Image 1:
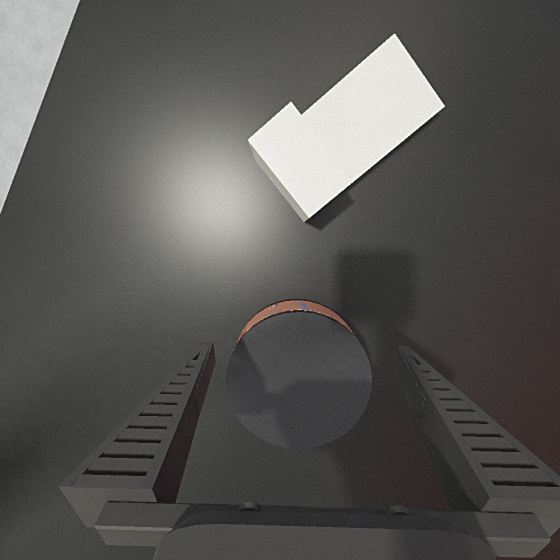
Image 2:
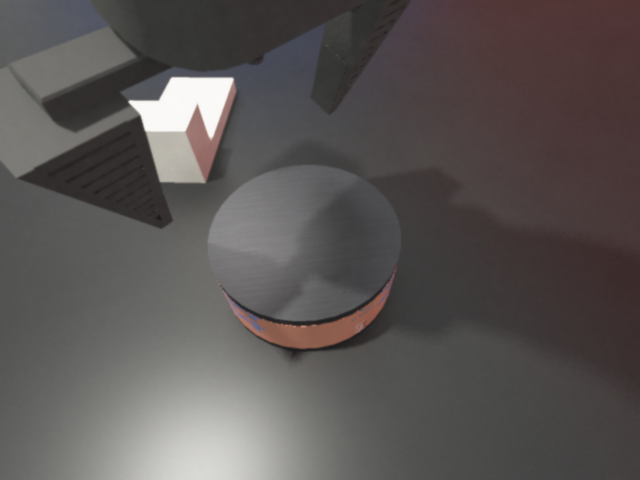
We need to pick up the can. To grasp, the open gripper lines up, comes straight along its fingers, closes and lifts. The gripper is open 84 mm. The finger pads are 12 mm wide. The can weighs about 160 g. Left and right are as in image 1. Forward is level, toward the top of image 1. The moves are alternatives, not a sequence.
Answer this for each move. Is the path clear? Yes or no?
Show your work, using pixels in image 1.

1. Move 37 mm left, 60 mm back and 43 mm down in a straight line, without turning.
Path of the gripper's tip: (303, 354) to (241, 413)
Height above the table: 63 mm to 20 mm
After 49 mm, a finger hits the can at (339, 403).
Answer: No

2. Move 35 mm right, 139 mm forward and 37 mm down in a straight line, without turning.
Path of the gripper's tip: (303, 354) to (369, 73)
Height above the table: 63 mm to 26 mm
After 96 mm, a finger hits the stepped plastic block at (264, 160).
Answer: No

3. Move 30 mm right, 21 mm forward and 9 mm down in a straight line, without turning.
Path of the gripper's tip: (303, 354) to (365, 305)
Height above the table: 63 mm to 54 mm
Nothing is in the way.
Answer: Yes
